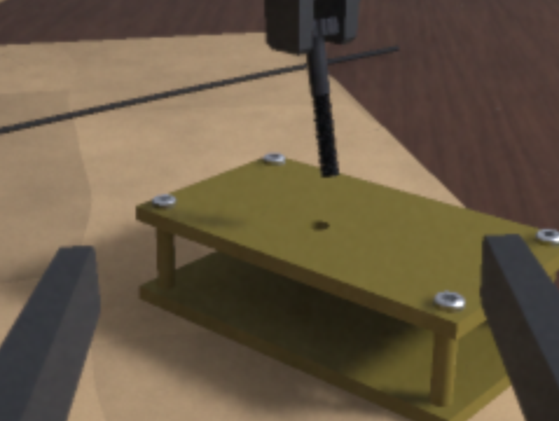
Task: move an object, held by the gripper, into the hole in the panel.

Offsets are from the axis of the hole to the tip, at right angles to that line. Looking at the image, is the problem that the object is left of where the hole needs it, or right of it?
It's right of it.
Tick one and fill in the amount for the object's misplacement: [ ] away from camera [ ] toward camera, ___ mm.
Toward camera, 4 mm
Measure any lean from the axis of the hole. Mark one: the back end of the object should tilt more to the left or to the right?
right
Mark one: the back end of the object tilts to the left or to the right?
left
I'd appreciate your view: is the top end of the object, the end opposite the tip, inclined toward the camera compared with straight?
No
